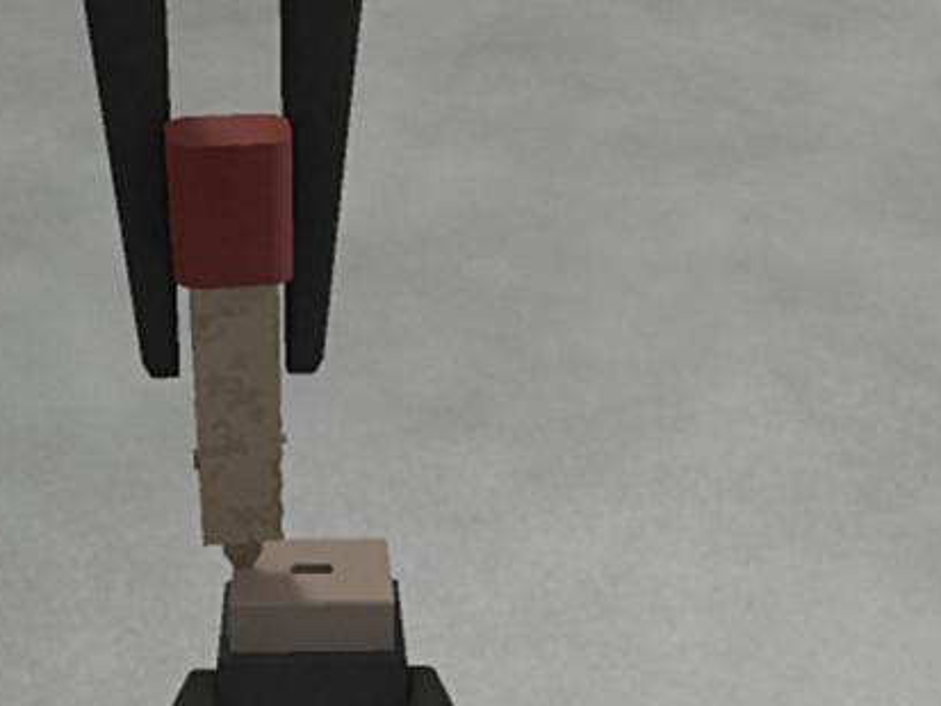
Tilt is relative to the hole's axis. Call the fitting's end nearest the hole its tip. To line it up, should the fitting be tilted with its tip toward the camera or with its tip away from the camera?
Tilt it 11.5° with its tip toward the camera.
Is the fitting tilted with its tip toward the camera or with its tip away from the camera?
It's tilted 11.5° with its tip away from the camera.
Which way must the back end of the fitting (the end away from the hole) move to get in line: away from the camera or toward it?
Away from the camera
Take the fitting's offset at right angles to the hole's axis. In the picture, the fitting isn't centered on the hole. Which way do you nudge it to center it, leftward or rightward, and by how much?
Rightward, 8 mm
